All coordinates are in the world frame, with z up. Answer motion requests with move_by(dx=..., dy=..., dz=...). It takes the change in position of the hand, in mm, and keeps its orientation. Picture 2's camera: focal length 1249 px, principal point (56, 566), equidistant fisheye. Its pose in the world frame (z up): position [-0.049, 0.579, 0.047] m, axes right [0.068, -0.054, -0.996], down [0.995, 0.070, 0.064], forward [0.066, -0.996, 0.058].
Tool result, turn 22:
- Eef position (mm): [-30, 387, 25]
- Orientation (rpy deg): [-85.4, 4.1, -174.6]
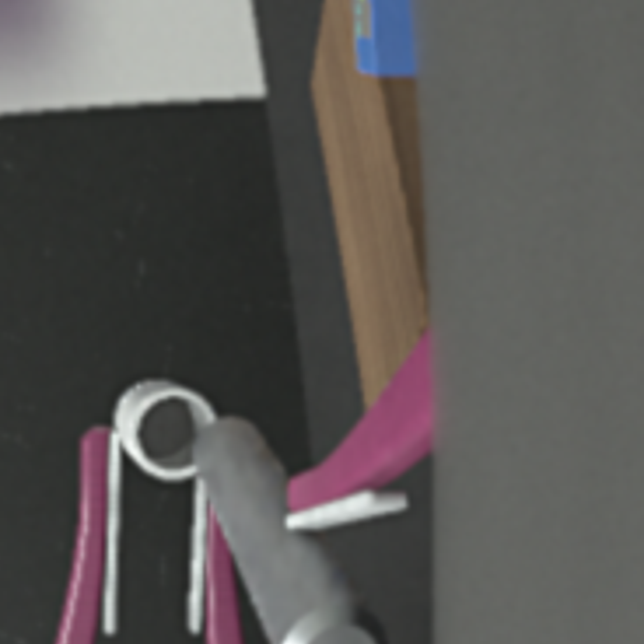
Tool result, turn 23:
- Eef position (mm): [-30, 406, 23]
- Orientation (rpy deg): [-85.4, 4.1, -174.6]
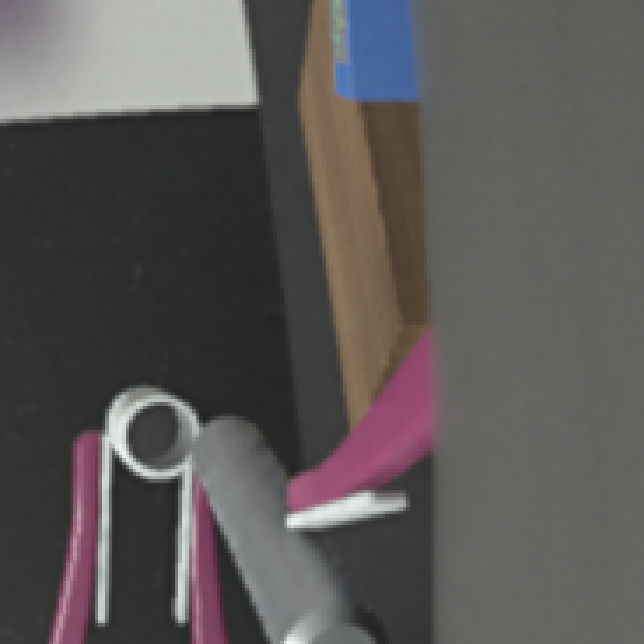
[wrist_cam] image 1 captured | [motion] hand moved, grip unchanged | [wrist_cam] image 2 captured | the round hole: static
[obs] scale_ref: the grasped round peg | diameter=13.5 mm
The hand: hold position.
move_by(dx=0, dy=0, dz=0)
